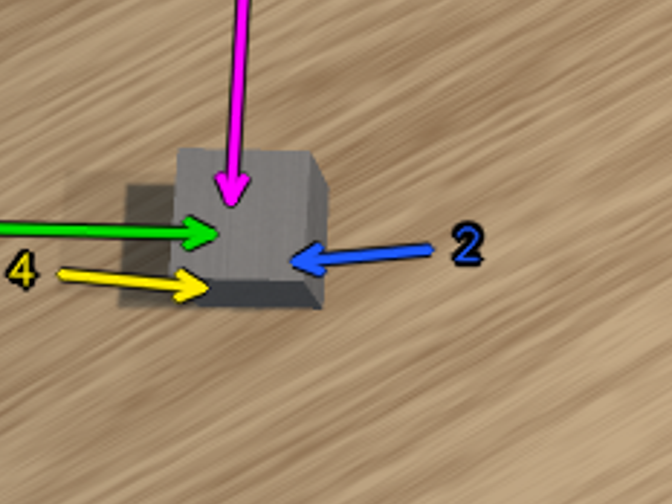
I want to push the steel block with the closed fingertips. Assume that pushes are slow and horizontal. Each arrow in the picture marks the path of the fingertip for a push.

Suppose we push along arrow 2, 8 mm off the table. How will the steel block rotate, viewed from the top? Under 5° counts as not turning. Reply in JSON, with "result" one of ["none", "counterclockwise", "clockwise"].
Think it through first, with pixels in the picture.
The push goes from (428, 249) to (296, 261).
In the picture, it goes mostly left.
The center of mass is at (252, 230).
The push's line passes below the center of mass.
Pushing left, below the center of mass, turns it clockwise.
Answer: {"result": "clockwise"}
